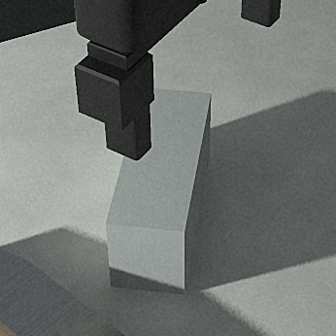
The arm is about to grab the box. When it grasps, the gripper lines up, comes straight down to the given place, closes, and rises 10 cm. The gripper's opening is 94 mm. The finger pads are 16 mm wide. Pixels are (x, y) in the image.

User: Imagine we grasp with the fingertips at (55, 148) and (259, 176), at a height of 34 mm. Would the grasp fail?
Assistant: No.
